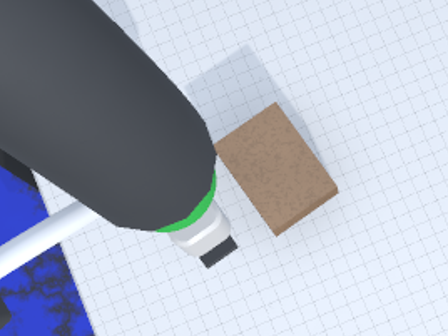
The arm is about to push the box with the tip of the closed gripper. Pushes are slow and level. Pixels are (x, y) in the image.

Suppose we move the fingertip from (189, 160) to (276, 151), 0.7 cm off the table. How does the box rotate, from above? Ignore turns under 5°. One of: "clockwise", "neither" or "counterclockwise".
clockwise
